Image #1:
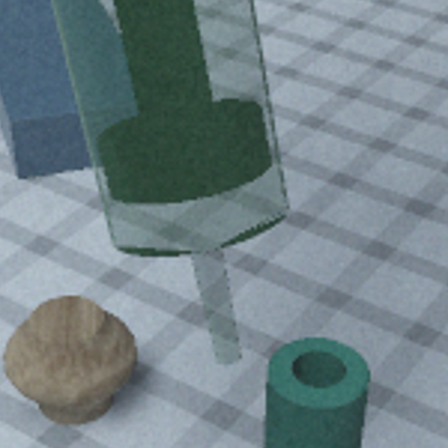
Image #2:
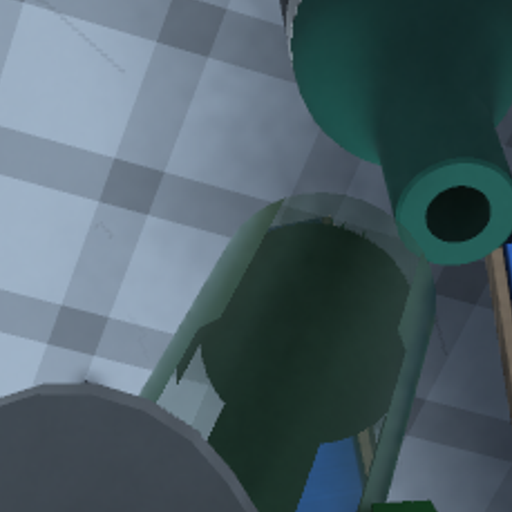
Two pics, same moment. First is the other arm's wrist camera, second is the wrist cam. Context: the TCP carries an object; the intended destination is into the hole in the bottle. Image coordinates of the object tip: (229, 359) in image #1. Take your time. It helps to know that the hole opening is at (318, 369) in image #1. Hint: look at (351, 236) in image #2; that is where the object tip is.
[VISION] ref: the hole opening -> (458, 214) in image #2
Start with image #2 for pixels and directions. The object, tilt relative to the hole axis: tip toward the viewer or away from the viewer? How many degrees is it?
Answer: 16° away
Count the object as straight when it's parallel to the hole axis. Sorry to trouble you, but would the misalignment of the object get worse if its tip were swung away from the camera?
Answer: Yes
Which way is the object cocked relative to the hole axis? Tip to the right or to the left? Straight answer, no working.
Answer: Right
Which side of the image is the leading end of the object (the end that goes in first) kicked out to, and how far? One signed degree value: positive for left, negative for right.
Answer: -11°
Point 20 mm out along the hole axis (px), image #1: (331, 230)
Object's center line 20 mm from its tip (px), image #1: (195, 199)
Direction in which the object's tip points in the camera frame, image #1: [0.17, 0.90, 0.40]
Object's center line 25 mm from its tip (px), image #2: (311, 331)
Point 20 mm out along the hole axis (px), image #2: (493, 330)
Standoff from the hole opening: 0.6 mm
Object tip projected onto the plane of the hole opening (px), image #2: (350, 232)
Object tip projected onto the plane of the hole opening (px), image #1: (229, 363)
